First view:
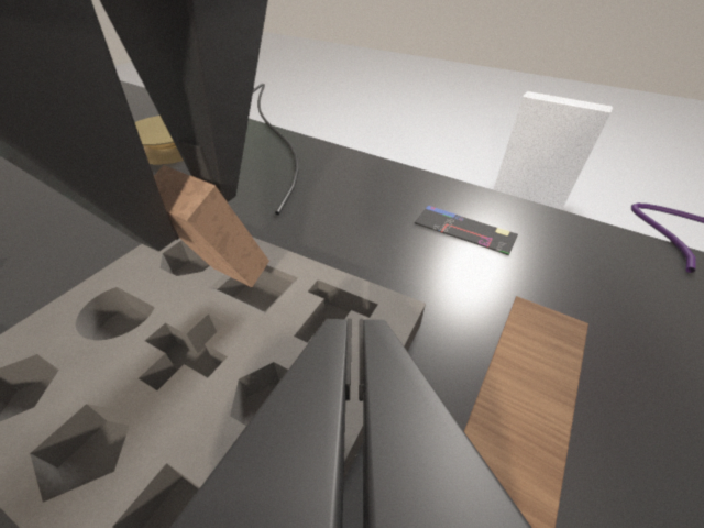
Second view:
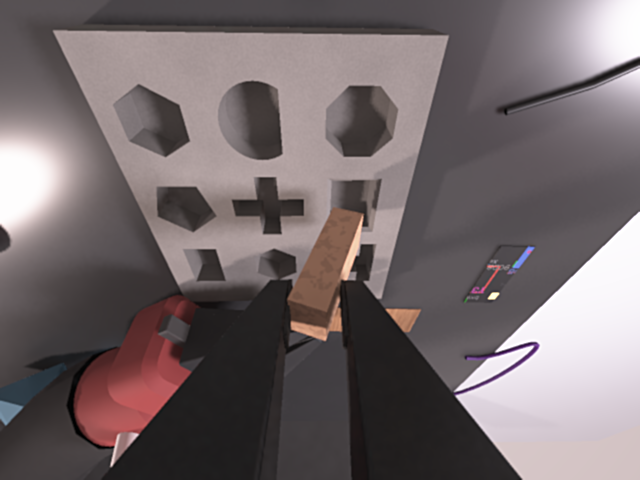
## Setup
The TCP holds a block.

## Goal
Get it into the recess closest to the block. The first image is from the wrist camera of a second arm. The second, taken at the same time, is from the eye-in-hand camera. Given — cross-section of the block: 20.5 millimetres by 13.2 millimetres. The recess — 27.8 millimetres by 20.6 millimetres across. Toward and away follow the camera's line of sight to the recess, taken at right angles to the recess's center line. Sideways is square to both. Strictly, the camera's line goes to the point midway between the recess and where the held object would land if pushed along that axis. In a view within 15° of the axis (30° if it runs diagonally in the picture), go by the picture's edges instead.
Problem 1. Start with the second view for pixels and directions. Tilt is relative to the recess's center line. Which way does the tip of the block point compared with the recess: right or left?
Right
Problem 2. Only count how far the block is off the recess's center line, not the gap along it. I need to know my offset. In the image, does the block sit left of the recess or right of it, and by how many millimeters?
Left of it, 4.1 mm
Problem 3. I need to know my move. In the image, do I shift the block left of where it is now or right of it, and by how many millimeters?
Right of it, 4.1 mm
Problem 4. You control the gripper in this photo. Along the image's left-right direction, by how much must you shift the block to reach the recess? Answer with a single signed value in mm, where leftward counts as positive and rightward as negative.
-4.1 mm
